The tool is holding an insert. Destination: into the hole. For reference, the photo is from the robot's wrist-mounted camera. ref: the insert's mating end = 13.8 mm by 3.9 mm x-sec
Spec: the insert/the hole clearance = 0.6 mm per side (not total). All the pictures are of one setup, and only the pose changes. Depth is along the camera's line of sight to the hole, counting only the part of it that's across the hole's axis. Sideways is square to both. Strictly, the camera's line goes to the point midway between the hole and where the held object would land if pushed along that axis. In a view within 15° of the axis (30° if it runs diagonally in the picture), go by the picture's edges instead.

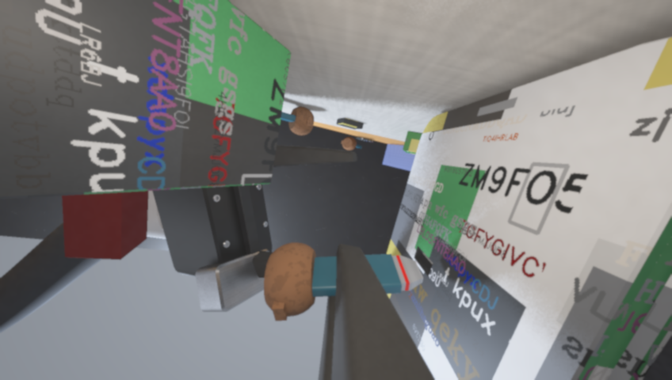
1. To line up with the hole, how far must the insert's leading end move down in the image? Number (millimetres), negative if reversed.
-4.7

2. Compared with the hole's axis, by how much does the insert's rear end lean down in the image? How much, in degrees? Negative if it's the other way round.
14

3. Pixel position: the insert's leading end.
(418, 271)

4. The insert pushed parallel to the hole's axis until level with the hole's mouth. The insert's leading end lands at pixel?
(433, 274)

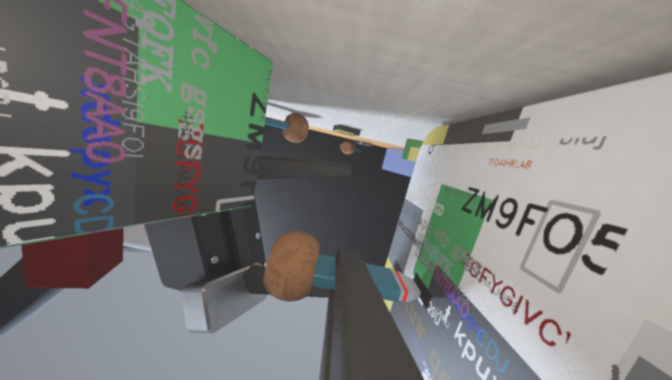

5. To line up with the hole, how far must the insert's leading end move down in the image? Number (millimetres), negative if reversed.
0.0

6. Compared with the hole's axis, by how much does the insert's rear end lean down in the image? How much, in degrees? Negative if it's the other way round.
0

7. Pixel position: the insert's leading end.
(415, 288)

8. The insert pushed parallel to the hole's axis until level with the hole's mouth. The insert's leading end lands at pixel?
(420, 289)

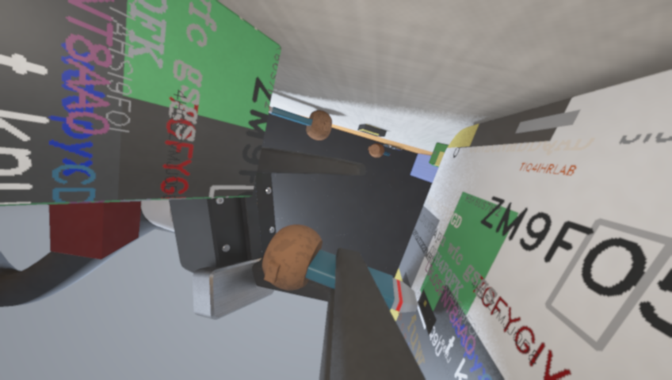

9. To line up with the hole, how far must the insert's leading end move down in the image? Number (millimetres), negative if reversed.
1.8

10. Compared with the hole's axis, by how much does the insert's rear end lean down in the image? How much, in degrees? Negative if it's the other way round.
-2

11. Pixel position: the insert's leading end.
(415, 300)

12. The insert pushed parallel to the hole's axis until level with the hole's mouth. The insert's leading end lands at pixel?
(420, 302)

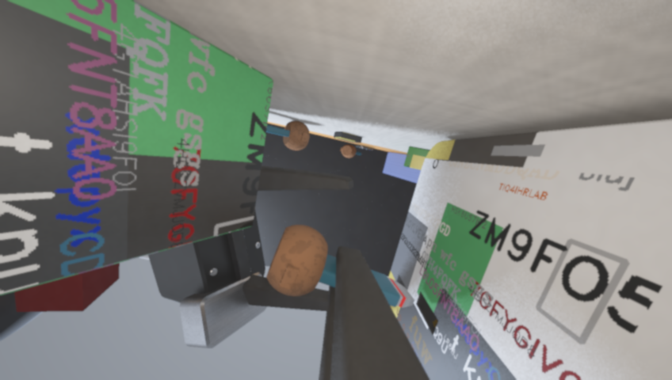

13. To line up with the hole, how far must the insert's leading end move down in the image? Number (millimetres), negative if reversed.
4.3

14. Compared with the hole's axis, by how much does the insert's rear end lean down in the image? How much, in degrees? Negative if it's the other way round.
-6

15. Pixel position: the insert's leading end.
(408, 296)

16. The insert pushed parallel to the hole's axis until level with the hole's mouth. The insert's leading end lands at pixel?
(419, 298)

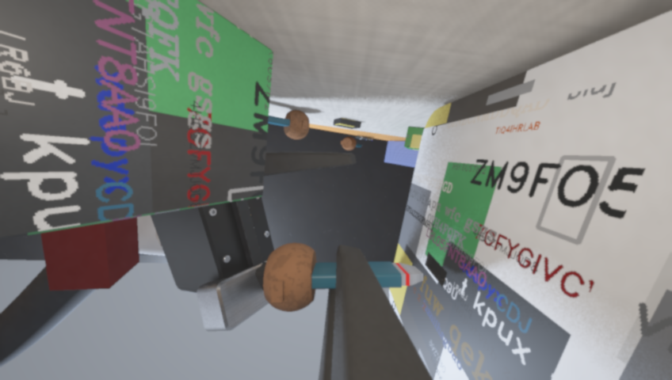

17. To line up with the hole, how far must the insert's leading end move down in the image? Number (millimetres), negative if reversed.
-2.6

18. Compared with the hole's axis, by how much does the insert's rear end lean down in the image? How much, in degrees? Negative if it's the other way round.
8

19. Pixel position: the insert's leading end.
(418, 273)

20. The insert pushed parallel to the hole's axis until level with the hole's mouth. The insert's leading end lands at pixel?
(435, 275)

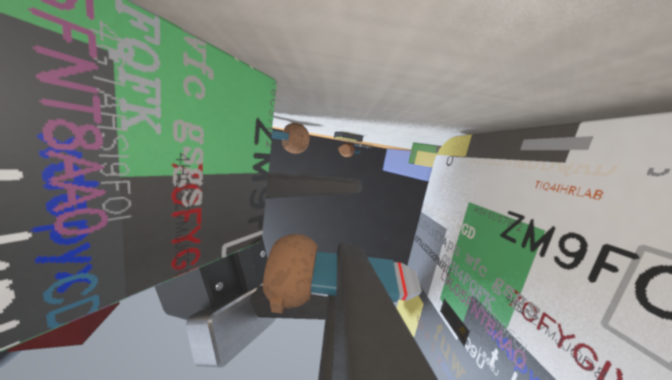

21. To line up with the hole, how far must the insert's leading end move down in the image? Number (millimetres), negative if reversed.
11.3

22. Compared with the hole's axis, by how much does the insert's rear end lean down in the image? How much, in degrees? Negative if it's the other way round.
1

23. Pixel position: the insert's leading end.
(417, 282)

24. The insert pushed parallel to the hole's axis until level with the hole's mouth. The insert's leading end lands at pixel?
(444, 286)

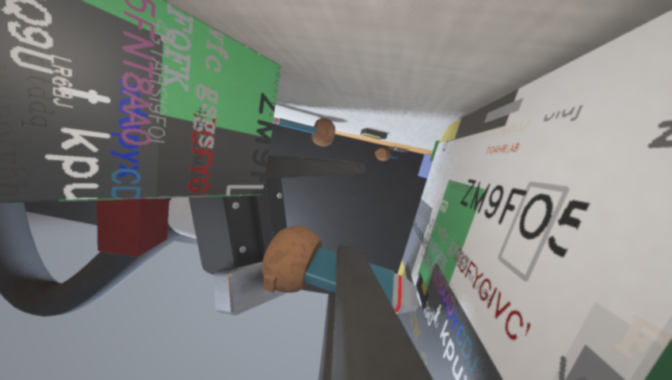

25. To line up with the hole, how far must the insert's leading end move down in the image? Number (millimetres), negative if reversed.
-3.5

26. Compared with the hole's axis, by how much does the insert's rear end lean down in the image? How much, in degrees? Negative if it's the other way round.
-1

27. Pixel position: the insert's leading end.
(416, 298)

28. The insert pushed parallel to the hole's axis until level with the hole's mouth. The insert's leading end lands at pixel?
(421, 299)

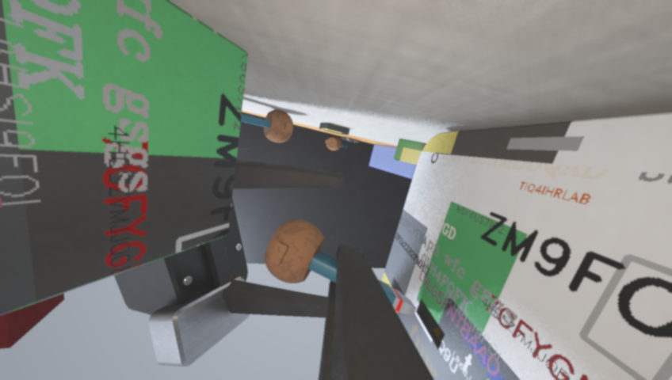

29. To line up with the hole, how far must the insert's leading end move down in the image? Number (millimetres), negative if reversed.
4.0

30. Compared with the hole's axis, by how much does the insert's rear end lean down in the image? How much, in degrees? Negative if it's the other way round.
-18

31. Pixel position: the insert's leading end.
(412, 307)

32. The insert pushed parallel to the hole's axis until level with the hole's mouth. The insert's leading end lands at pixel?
(420, 308)
